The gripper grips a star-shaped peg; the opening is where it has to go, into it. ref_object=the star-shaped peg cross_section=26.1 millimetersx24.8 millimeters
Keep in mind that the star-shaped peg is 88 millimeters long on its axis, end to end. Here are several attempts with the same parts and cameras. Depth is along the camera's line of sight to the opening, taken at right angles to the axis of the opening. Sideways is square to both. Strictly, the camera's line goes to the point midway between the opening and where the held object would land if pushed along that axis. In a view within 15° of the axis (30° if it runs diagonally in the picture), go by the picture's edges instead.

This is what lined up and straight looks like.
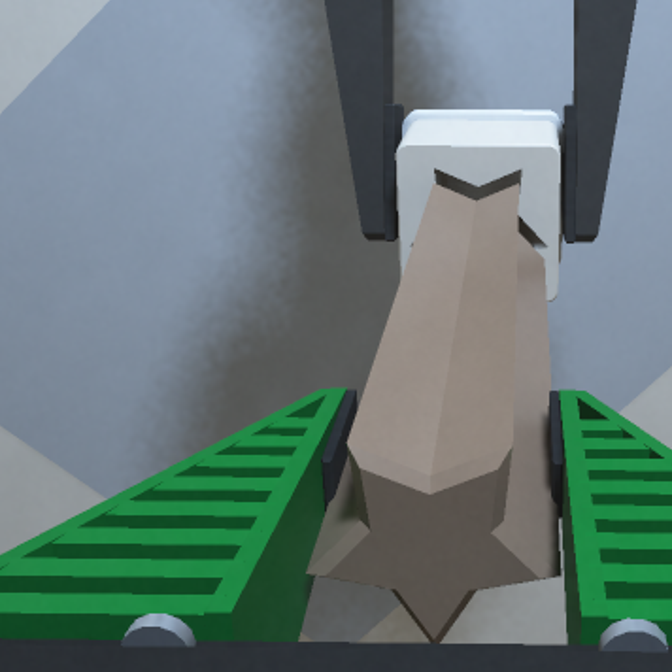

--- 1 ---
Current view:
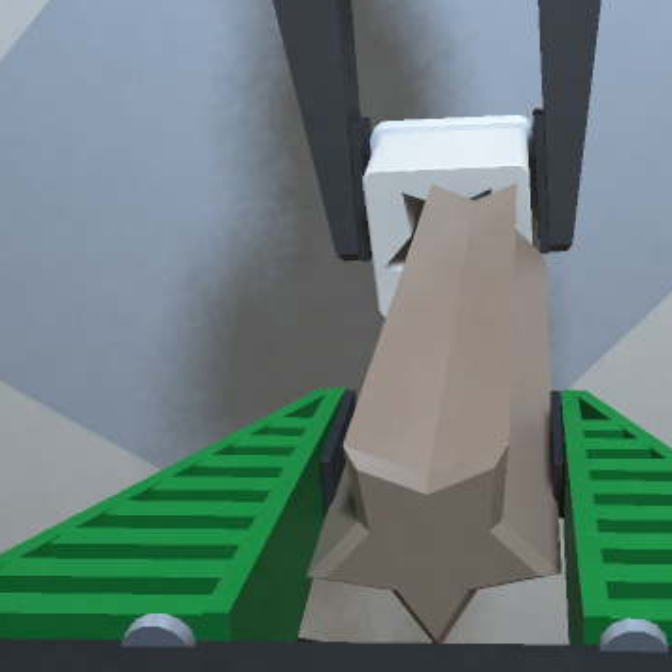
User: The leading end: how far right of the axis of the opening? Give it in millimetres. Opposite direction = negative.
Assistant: 4.7
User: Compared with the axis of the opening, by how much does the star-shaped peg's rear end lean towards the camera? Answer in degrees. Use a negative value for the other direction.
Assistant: 6
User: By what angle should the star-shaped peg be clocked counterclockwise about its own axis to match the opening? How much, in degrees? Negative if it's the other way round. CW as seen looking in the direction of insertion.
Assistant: 1

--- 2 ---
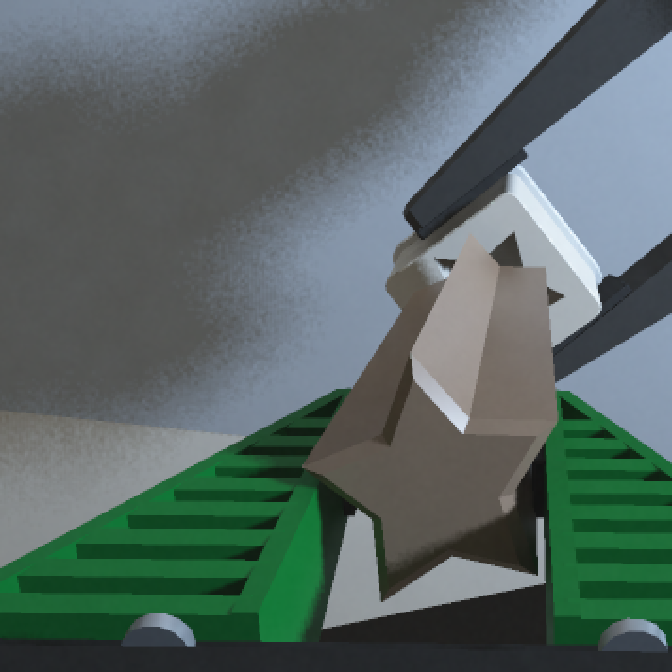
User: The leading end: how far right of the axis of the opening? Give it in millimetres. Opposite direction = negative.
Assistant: -1.8
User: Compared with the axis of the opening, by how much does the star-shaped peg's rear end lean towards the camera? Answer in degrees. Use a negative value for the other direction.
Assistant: 7
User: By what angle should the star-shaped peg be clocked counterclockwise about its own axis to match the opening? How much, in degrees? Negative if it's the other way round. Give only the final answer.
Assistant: -28

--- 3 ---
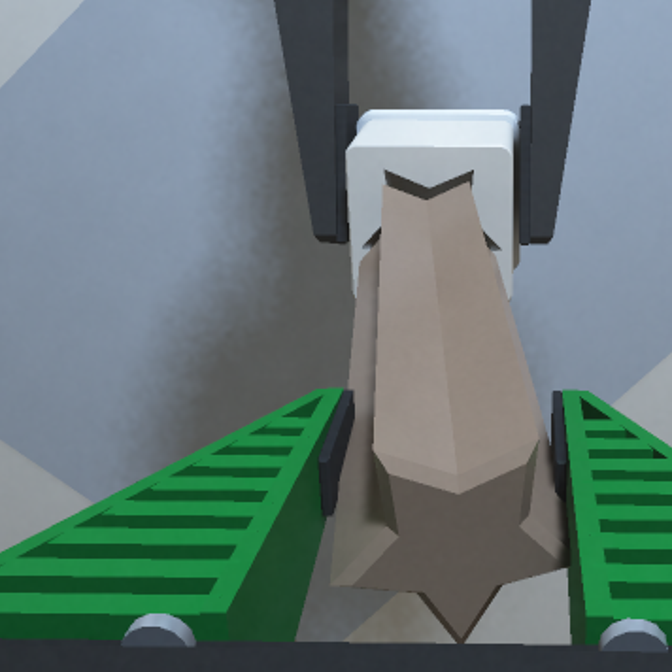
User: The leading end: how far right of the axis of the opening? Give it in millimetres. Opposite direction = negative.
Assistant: -0.1
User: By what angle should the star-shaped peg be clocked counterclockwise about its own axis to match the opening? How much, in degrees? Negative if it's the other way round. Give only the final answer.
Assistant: 0

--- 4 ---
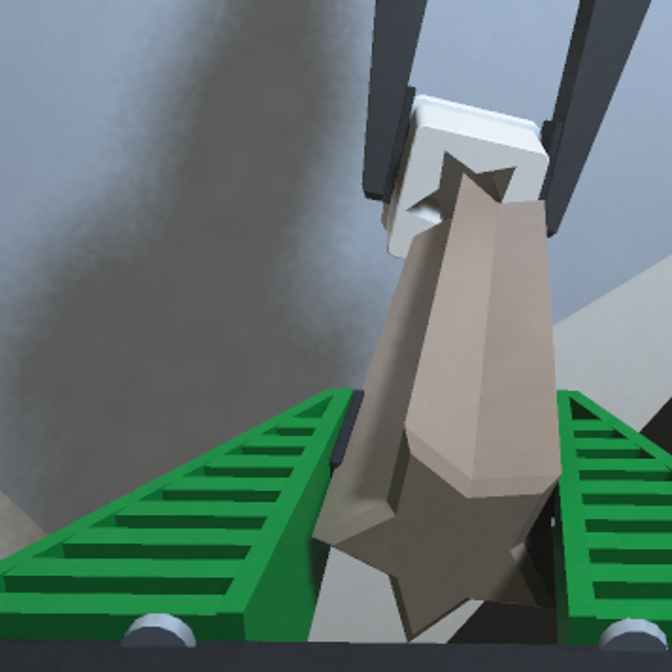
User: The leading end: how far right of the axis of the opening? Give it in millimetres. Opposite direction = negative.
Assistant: 1.9
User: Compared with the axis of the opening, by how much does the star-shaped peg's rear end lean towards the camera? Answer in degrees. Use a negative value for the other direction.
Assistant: 3
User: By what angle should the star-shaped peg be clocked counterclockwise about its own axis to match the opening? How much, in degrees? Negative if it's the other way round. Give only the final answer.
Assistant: 4

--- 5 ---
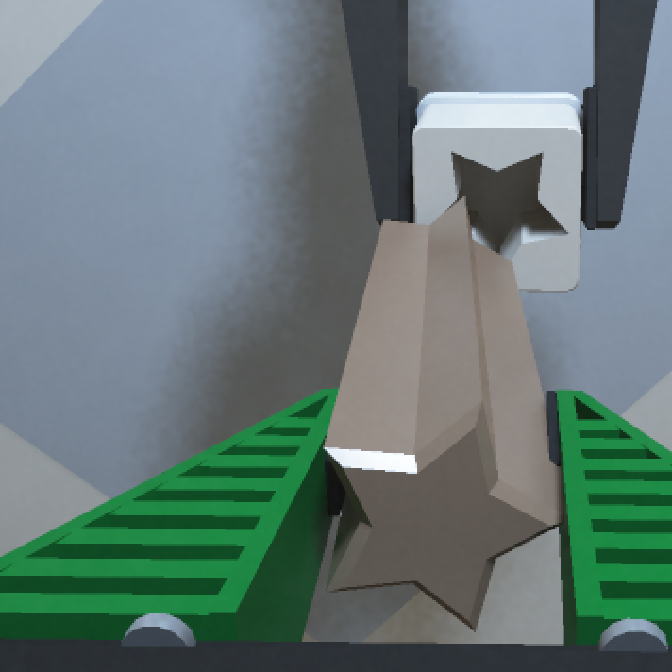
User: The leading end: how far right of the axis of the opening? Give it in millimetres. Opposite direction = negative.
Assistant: -9.1
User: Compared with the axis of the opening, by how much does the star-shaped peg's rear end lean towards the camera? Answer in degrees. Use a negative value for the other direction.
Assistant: 5
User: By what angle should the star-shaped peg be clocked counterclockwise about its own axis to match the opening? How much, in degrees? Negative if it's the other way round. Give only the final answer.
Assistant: -16

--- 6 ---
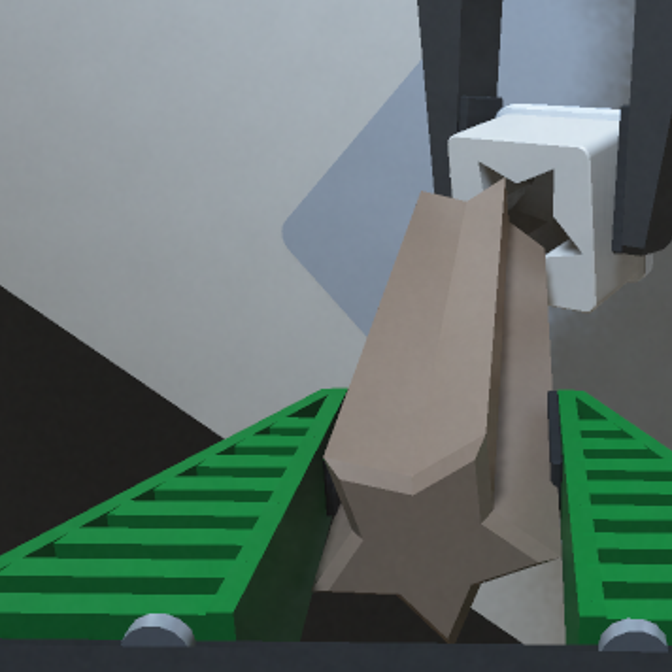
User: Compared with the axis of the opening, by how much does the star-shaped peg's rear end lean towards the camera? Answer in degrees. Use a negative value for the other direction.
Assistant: 27
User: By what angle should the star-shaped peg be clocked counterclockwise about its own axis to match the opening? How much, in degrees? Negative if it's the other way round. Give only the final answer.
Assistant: -6

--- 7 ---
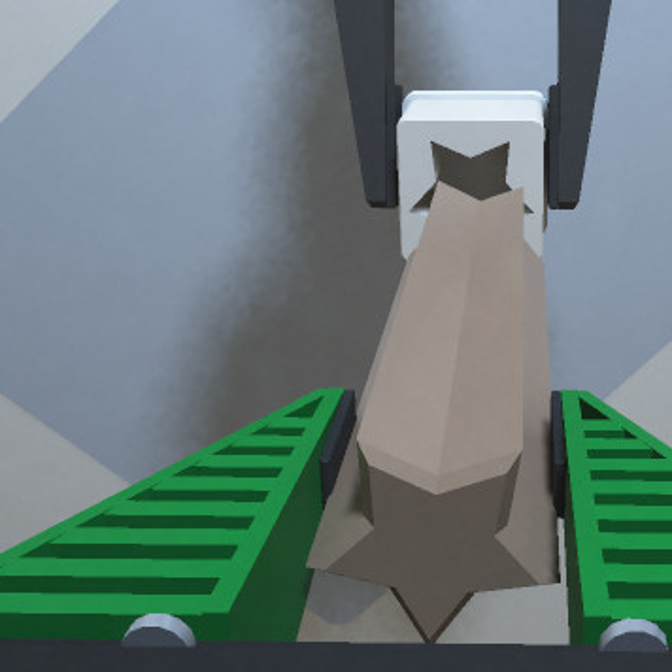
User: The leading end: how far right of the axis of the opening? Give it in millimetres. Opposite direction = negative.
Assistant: 3.0
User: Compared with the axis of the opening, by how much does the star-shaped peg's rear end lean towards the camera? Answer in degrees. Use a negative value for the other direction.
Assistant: 0
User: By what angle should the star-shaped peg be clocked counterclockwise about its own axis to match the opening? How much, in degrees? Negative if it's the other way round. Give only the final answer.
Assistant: 4
